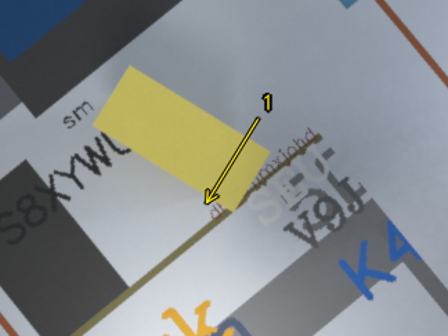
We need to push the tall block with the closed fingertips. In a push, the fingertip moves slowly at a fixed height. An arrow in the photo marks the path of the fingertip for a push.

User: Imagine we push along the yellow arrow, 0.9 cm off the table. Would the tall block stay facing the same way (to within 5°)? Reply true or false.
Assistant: false
